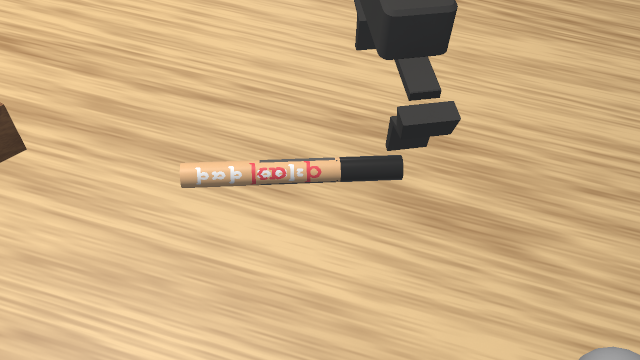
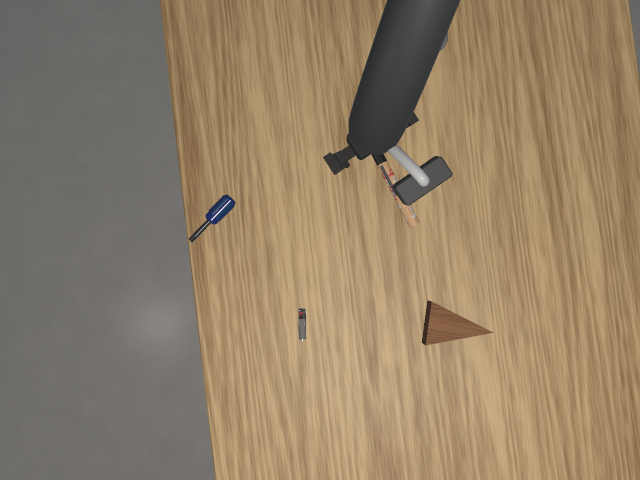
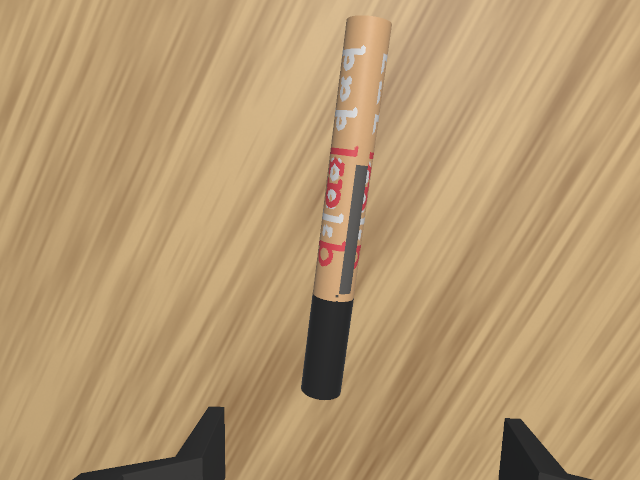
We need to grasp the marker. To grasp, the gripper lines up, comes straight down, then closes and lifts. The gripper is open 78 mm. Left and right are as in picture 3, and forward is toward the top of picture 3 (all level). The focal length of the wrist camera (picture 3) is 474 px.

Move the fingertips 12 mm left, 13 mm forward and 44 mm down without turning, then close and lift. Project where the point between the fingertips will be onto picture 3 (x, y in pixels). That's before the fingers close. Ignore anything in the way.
(324, 343)

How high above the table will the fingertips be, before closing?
19 mm

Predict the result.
The fingers miss it, and close on air.
